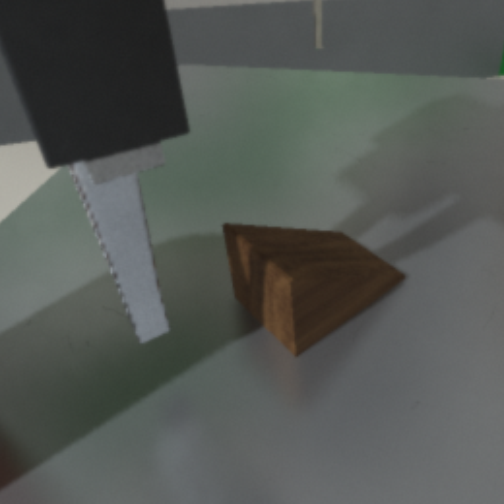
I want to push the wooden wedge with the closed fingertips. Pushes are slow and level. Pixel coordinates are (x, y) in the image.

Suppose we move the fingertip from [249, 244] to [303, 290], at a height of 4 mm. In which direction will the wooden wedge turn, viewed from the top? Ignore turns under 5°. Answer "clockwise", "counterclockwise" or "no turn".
no turn
